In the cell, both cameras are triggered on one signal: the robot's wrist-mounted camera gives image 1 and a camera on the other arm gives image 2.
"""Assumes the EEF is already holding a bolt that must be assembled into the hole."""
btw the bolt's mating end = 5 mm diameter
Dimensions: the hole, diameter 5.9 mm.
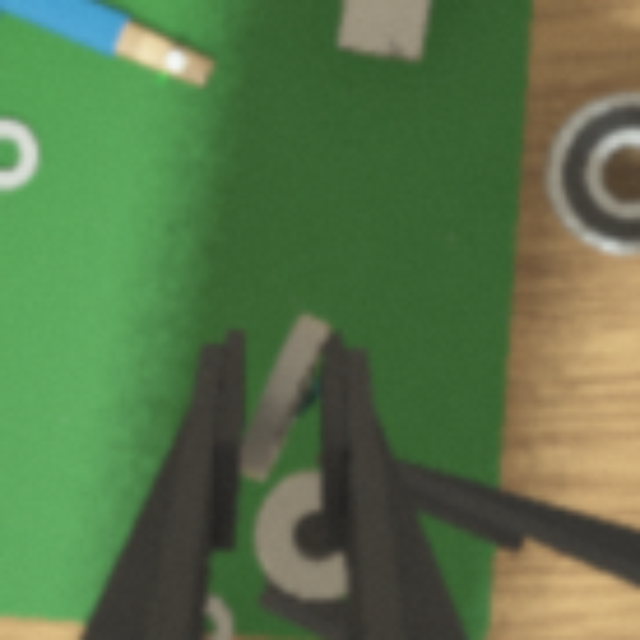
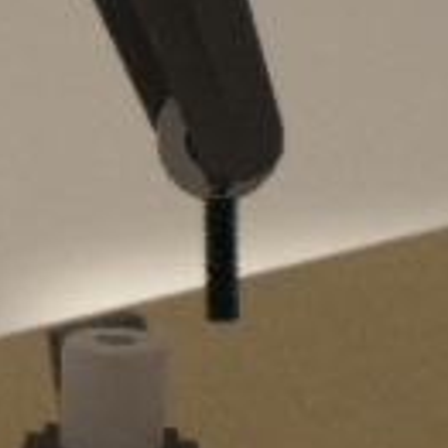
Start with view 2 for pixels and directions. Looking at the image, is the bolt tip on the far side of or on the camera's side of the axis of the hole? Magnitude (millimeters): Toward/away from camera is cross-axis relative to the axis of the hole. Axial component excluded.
far side, 9.1 mm
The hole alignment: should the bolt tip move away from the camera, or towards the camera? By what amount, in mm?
towards, 9.1 mm
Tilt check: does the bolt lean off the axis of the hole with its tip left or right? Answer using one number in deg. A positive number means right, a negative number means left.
4.8
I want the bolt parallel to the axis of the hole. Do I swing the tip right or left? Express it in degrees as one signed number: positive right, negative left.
-4.8
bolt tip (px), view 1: (299, 389)
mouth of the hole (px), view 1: (317, 536)
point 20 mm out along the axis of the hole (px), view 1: (318, 546)
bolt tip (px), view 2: (222, 319)
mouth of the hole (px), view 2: (116, 339)
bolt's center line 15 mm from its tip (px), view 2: (220, 210)
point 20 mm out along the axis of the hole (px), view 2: (124, 187)
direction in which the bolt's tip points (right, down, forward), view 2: [0.04, 0.97, 0.24]
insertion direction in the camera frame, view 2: [-0.04, 0.96, 0.27]
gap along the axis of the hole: 1.4 mm
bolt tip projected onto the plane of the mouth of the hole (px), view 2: (221, 329)
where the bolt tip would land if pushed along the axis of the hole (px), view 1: (299, 389)
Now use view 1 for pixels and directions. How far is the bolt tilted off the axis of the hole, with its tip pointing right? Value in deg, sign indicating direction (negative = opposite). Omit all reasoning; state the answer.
3.4
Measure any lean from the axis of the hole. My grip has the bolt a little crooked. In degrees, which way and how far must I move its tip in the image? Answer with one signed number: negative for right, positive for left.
3.4°
